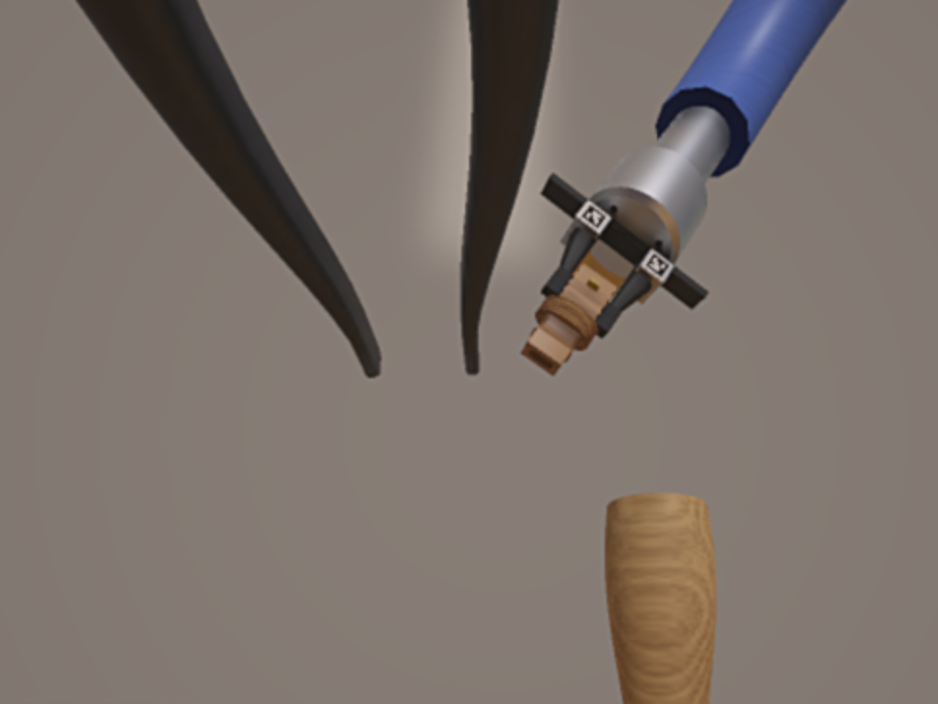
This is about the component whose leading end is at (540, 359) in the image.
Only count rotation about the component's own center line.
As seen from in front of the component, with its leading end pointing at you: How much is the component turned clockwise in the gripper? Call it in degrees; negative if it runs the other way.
-3
